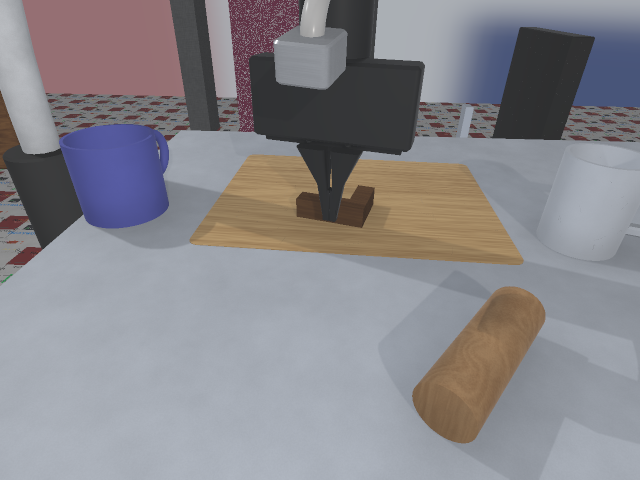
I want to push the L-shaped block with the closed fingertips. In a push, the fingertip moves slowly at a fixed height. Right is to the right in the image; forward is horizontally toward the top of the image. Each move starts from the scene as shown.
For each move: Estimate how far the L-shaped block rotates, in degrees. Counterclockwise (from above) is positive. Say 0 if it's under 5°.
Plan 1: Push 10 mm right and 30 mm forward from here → 0
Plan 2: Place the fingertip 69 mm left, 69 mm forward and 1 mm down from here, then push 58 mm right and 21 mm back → 0
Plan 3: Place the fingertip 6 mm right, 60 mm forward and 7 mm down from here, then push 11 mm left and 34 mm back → 23
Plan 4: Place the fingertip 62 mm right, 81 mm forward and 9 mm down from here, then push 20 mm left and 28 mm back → -6
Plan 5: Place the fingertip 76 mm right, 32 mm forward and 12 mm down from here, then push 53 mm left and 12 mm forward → 9
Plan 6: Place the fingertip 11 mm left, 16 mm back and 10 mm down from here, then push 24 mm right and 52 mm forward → 0
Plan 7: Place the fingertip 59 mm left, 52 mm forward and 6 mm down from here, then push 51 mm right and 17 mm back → 7
